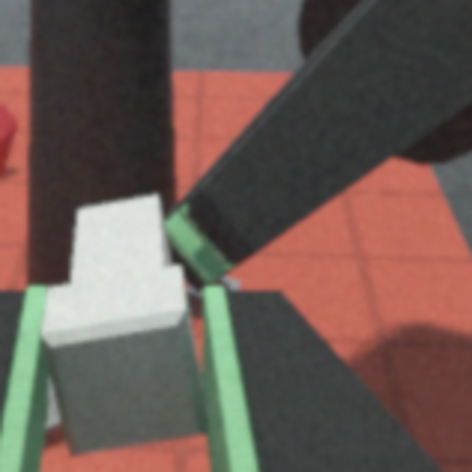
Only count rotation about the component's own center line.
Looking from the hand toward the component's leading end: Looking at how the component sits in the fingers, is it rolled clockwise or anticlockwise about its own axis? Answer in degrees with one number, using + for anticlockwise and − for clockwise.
10.9

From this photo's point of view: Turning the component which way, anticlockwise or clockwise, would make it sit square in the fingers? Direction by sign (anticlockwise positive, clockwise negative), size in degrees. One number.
-10.9

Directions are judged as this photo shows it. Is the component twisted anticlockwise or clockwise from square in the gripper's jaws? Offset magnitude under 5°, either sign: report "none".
anticlockwise

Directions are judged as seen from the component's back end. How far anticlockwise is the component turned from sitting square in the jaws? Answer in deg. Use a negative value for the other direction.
10.9
